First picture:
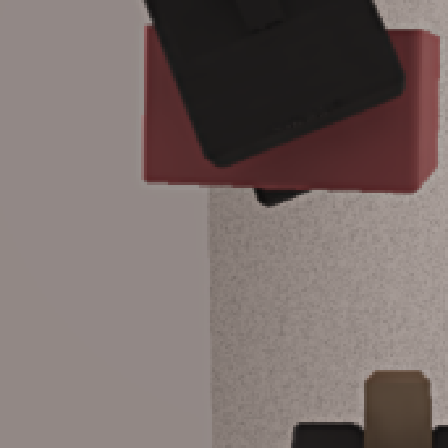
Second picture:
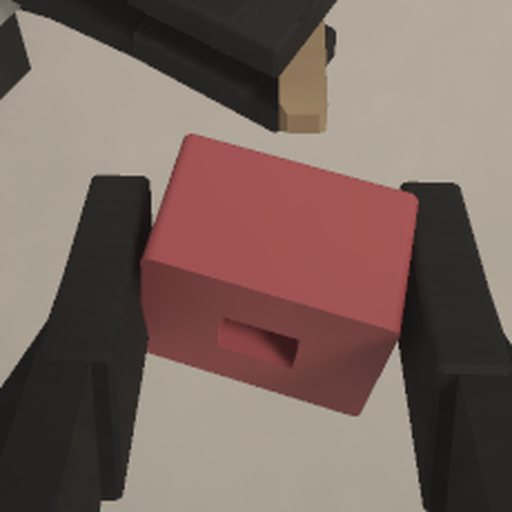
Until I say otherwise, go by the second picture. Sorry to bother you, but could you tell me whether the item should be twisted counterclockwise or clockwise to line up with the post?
Counterclockwise
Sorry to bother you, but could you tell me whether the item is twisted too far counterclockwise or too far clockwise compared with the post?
Clockwise
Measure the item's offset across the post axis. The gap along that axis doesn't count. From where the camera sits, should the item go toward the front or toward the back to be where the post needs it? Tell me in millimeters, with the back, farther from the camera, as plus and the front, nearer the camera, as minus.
+9.0 mm
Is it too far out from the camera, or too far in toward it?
Too far in toward the camera, 9.0 mm.
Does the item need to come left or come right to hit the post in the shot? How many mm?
Right, 1.9 mm
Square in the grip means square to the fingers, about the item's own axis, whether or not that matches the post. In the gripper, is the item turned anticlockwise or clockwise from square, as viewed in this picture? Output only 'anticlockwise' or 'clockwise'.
clockwise
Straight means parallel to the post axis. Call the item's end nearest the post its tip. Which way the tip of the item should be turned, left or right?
It should be turned to the left.
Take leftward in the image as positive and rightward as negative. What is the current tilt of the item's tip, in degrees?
-13°
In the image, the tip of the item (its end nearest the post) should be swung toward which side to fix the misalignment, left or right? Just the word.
left
